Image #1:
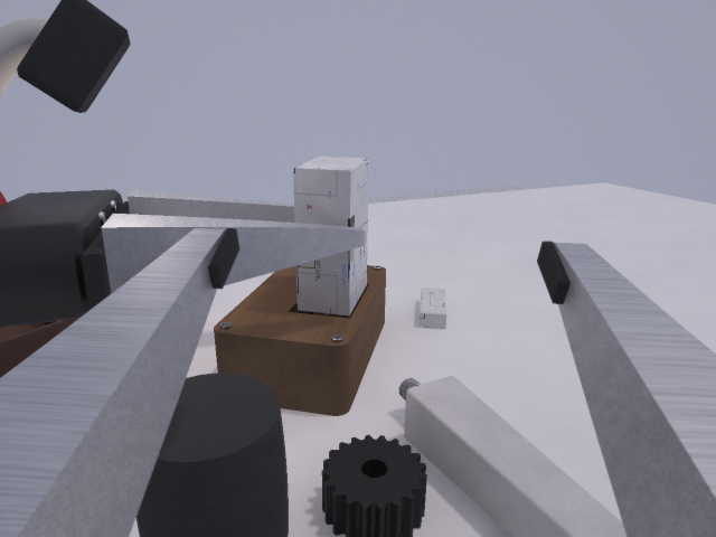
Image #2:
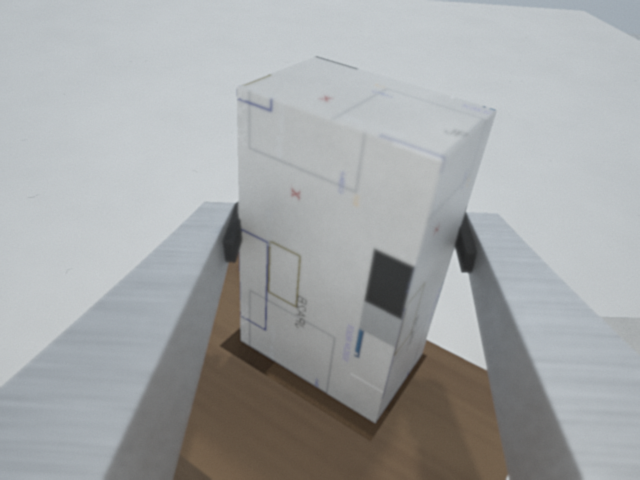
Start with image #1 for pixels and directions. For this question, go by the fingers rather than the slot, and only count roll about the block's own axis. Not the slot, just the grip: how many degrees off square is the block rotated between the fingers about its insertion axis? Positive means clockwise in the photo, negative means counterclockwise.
31°

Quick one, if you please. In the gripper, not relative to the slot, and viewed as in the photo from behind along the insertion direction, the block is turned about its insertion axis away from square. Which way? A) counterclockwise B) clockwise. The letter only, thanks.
B

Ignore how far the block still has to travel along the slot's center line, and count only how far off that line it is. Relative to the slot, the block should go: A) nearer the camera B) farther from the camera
B

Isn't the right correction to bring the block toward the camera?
No

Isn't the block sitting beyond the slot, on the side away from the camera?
No

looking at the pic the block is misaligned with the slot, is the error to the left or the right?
to the right

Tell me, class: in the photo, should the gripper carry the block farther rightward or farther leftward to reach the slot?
It should carry it farther leftward.
